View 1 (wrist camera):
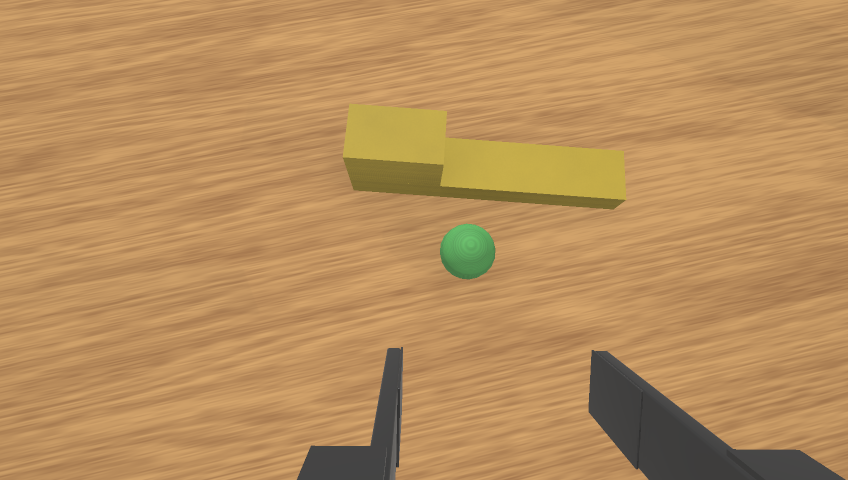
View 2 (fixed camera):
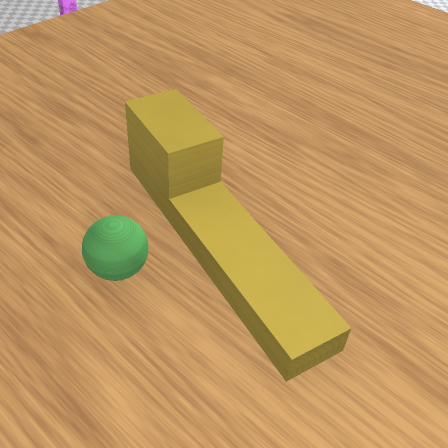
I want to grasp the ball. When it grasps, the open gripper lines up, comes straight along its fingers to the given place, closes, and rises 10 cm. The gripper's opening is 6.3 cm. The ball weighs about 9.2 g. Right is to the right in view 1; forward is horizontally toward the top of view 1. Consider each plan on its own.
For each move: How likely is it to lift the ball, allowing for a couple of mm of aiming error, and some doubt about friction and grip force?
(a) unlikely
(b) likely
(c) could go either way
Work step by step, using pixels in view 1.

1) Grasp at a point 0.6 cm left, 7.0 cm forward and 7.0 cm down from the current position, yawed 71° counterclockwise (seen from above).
Open fingertips: (435, 291) and (474, 183)
Their height above the table: 3.2 cm
Way in: clear.
The fingers overlap it by 0.3 cm from their tips.
They meet a corner or a slope.
That's too steep for friction to hold.
Answer: a

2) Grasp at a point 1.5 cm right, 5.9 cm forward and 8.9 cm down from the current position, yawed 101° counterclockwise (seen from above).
Open fingertips: (477, 210) and (501, 318)
Their height above the table: 1.3 cm
Way in: clear.
The fingers overlap it by 1.4 cm from their tips.
Width at the pads: 3.0 cm
Once gripped, the pads press on it about 10° from head-on.
Weight: about 9.2 g
Center of mass: (467, 251)
The pads can hold that.
Answer: b
